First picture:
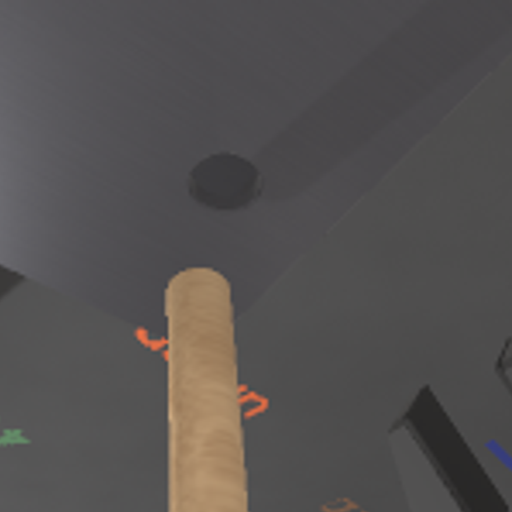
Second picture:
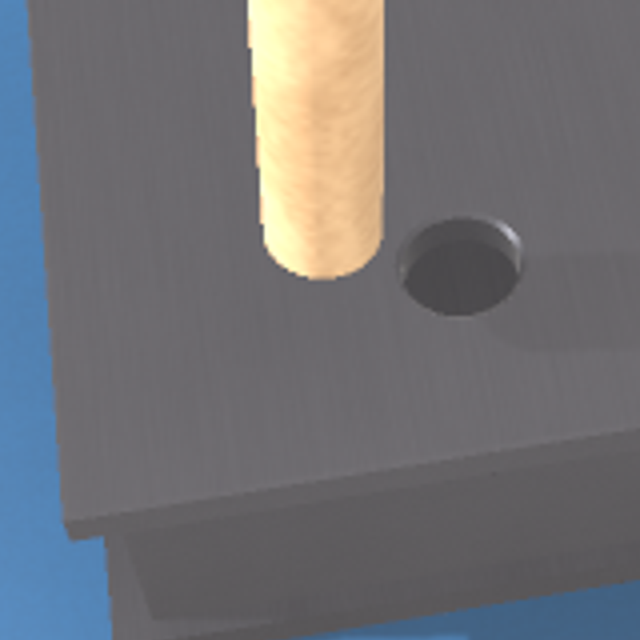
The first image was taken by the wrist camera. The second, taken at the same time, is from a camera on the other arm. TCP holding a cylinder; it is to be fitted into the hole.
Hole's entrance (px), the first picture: [225, 184]
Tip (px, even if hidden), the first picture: [198, 289]
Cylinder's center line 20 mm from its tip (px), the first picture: [203, 395]
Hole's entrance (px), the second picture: [460, 263]
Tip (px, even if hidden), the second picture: [323, 234]
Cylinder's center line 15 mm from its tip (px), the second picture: [319, 110]
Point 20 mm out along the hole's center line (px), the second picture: [448, 105]
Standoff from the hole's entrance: 10.3 mm
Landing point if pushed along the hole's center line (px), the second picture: [335, 310]
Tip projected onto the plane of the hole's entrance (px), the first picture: [200, 239]
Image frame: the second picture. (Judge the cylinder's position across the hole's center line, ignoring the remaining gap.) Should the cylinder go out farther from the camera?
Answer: Yes
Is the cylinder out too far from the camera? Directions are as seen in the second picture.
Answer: No
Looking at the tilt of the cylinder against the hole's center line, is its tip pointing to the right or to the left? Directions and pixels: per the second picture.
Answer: Left
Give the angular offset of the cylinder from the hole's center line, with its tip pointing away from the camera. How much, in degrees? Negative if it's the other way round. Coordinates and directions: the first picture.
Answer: 3.0
